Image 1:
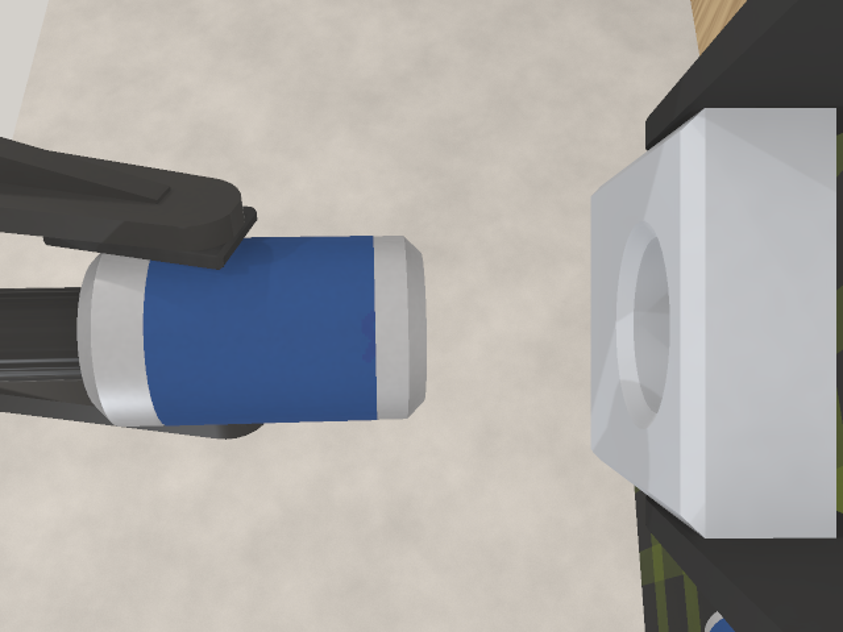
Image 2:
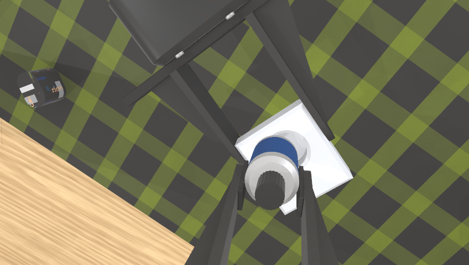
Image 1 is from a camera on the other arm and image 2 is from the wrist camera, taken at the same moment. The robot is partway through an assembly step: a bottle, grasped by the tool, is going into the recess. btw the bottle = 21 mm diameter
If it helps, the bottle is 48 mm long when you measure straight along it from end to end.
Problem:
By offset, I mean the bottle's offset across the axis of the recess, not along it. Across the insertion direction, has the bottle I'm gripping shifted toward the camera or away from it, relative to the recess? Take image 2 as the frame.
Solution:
It has shifted toward the camera.

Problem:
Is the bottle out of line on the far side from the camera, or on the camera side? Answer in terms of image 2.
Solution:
On the camera side, 8.6 mm.

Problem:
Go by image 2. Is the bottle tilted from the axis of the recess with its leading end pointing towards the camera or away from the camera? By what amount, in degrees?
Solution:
away, 3 degrees

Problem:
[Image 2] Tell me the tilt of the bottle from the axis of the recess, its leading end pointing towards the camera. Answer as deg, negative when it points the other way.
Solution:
-3

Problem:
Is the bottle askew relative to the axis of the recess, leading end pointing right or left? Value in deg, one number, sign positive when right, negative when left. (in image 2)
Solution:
1

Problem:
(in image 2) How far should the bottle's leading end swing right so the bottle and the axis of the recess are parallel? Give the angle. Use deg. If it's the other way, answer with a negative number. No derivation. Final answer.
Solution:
-1
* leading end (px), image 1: (422, 326)
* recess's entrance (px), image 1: (639, 325)
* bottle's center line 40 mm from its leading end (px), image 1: (66, 334)
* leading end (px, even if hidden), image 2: (275, 155)
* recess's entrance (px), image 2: (286, 152)
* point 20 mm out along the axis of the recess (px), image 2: (286, 166)
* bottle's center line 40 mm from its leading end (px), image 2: (270, 187)
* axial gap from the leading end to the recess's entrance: 27.8 mm
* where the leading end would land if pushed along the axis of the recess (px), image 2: (276, 137)
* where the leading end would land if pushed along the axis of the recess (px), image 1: (662, 326)
